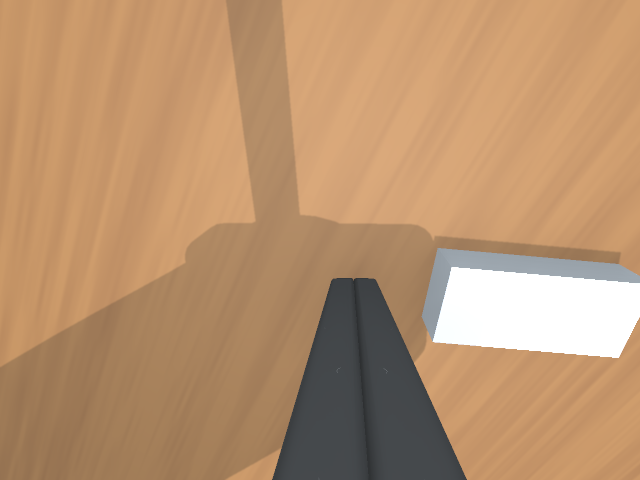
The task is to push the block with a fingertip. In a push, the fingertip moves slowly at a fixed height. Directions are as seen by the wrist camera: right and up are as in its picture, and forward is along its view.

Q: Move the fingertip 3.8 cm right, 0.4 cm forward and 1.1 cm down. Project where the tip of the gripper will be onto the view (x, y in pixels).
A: (452, 314)

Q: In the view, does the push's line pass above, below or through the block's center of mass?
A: Below it

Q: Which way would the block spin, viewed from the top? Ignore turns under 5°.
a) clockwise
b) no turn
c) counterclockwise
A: c

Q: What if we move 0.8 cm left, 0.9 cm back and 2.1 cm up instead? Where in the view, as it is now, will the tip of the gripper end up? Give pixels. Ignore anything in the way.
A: (333, 227)
